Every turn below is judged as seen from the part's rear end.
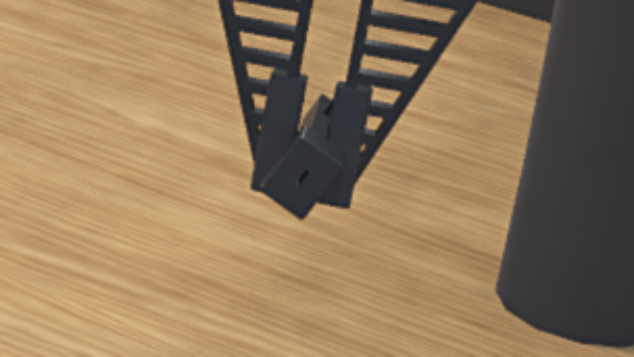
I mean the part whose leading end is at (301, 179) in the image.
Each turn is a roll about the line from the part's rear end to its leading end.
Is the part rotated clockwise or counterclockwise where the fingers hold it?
counterclockwise

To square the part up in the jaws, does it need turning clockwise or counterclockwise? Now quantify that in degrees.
clockwise, 25.6 degrees
